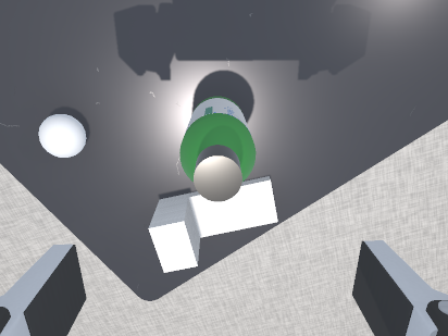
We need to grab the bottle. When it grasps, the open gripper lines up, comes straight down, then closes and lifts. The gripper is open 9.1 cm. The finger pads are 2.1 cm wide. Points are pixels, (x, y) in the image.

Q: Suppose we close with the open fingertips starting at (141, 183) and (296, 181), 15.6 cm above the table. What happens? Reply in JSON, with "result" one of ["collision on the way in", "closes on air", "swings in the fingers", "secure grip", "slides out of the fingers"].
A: {"result": "secure grip"}
